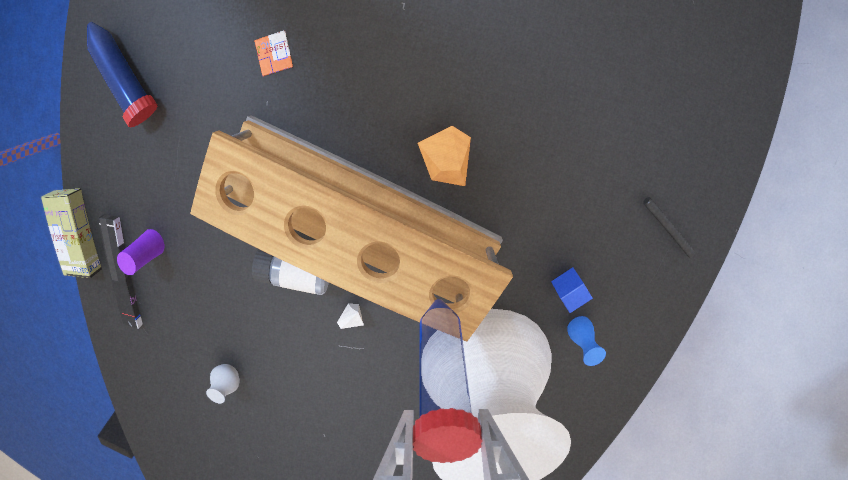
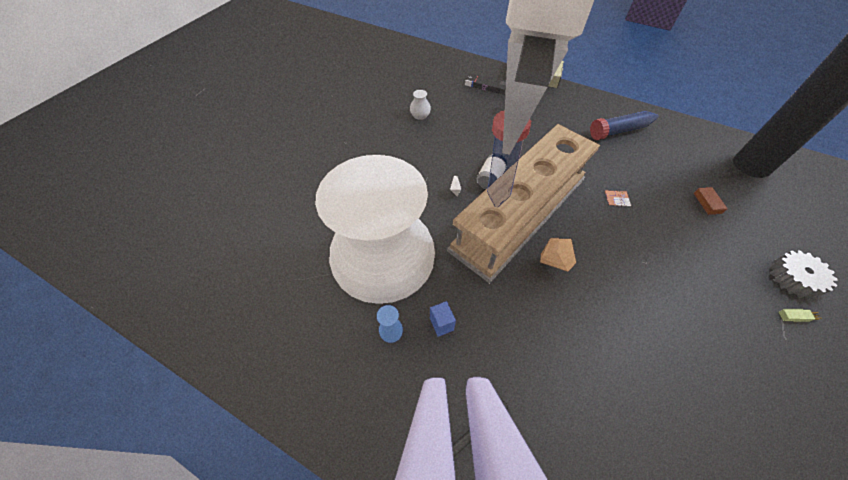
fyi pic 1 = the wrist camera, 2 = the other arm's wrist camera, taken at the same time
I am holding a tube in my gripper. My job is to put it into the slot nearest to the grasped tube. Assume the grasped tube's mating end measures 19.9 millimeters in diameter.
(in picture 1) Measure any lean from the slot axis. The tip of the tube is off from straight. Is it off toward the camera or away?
toward

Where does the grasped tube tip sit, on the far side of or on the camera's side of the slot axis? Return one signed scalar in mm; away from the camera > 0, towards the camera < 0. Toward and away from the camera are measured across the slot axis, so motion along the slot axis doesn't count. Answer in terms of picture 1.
-2

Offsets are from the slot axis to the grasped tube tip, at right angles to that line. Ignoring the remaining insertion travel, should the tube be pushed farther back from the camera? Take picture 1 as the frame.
Yes.
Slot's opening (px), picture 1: (451, 295)
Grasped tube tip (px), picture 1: (438, 302)
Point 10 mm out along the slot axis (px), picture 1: (452, 305)
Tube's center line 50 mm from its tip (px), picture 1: (443, 371)
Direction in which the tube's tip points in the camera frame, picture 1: [-0.01, -0.44, 0.90]
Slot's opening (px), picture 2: (492, 218)
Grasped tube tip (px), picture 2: (496, 205)
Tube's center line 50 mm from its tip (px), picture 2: (504, 163)
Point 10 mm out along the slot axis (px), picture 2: (494, 211)
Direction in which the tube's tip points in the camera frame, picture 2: [0.05, 0.56, 0.83]
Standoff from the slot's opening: 9 mm
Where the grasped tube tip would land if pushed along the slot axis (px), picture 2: (494, 212)
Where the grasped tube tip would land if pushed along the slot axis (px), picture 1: (438, 293)
